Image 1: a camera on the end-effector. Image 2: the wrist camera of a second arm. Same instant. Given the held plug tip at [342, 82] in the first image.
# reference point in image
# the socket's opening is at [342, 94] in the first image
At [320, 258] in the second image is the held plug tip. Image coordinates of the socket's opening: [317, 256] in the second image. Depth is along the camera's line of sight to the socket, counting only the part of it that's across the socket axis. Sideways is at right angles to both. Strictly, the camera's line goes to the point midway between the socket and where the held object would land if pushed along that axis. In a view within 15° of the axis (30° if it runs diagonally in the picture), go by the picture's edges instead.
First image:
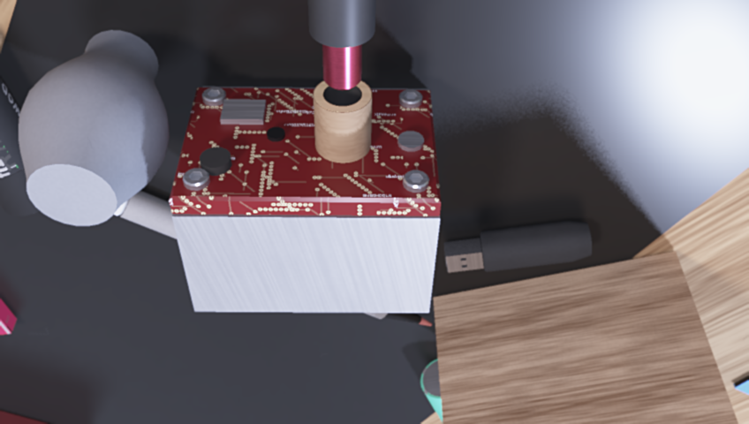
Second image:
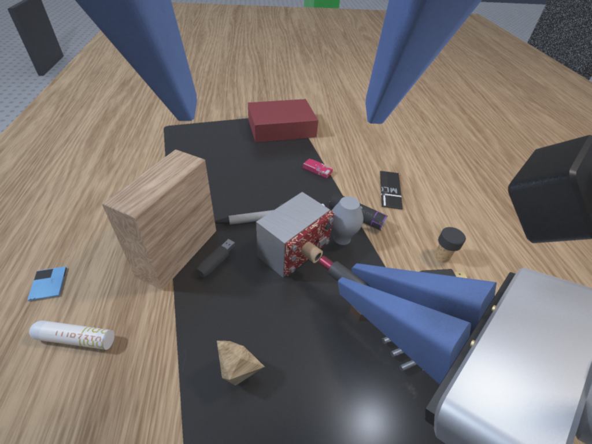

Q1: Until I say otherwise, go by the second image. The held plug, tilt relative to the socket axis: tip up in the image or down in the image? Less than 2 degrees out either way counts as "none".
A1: none
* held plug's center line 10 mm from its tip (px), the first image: [342, 44]
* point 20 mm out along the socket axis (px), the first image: [341, 17]
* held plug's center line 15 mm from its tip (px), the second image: [333, 268]
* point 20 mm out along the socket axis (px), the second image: [335, 269]
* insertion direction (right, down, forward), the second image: [-0.73, -0.51, 0.46]
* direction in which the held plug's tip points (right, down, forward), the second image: [-0.72, -0.51, 0.47]
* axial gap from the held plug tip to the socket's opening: 3.4 mm
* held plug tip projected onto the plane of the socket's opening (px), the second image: [317, 256]
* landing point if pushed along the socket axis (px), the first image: [342, 94]
